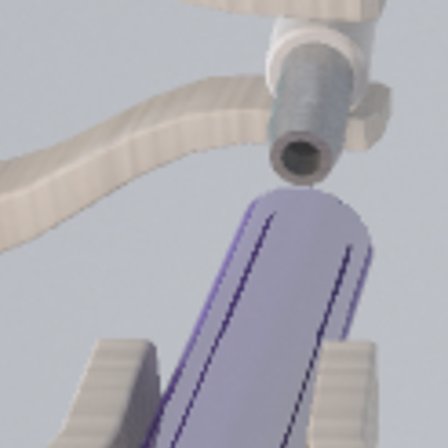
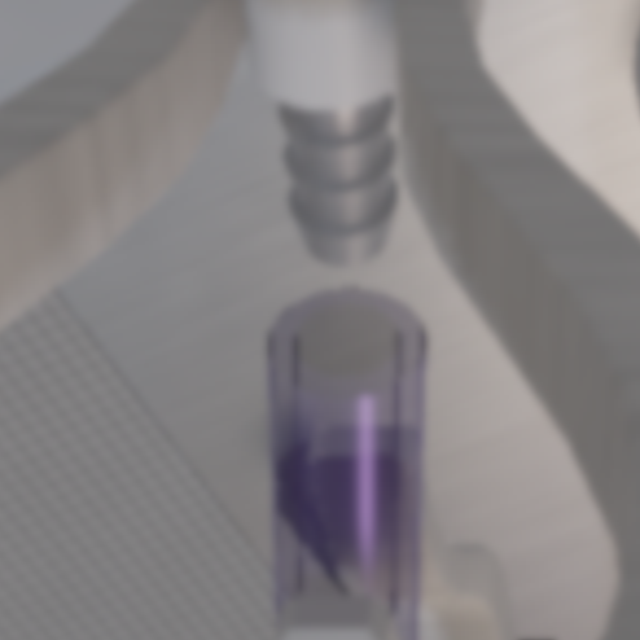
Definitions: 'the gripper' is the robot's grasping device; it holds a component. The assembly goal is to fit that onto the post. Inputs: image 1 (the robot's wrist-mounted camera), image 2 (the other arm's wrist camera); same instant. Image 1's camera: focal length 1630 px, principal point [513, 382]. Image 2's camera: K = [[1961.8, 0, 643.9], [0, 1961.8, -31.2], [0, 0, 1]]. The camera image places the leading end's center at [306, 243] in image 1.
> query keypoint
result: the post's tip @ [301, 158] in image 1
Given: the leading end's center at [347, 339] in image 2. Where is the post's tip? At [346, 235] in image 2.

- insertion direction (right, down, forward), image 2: [0.04, -0.77, -0.64]
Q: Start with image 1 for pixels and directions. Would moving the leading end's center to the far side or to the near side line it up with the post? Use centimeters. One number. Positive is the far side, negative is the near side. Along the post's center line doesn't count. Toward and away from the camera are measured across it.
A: -0.07
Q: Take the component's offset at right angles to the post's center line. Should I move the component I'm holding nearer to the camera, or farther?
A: I should move it nearer.
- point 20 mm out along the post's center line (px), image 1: [284, 250]
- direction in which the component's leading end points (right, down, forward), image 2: [0.08, -0.84, -0.54]
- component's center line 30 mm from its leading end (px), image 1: [239, 418]
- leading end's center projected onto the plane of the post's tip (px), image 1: [319, 167]
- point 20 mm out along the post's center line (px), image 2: [358, 379]
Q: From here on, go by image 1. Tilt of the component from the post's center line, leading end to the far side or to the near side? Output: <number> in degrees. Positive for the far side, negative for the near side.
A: -3
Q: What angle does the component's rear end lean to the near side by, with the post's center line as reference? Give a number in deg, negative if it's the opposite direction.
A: -3
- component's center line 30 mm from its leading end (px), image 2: [347, 555]
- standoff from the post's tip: 1.67 cm
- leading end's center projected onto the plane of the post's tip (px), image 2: [337, 218]
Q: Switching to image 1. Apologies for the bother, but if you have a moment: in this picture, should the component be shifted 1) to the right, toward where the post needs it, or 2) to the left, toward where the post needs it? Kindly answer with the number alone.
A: 2
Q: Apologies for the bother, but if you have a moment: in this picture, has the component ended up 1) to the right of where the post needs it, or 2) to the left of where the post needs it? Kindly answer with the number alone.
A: 1
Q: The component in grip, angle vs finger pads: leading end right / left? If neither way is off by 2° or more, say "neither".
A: right
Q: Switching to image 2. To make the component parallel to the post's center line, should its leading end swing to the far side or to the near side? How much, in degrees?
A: near side, 7°
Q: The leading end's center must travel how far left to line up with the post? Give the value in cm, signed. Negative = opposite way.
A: -0.07
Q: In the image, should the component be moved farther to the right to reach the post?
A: Yes
